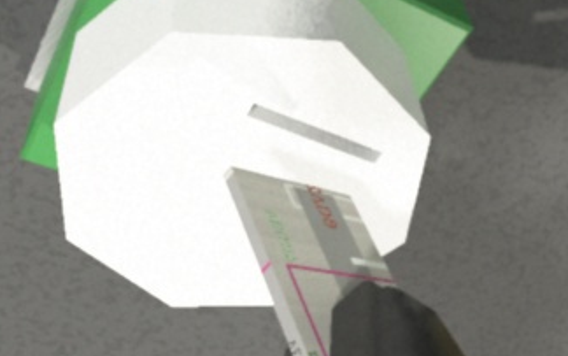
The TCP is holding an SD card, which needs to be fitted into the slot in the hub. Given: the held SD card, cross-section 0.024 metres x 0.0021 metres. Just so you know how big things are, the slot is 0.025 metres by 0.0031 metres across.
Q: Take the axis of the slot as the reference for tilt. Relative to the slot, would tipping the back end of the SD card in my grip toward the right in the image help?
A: No

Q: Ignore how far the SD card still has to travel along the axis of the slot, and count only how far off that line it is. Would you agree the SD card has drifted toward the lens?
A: Yes

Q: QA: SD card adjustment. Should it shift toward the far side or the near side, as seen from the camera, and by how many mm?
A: Far side, 5.2 mm

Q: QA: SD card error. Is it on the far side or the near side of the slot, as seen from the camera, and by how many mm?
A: Near side, 5.2 mm

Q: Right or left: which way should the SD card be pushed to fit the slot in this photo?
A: It should be pushed to the right.

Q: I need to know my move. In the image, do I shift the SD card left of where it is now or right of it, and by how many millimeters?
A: Right of it, 5.1 mm

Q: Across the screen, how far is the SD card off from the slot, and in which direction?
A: 5.1 mm to the left

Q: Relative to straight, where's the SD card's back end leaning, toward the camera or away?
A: It's leaning away from the camera.

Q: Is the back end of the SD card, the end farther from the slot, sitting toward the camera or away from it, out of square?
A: Away from it

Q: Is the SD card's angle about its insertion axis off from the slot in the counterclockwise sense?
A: No.

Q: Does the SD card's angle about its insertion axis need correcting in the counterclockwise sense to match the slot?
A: Yes.
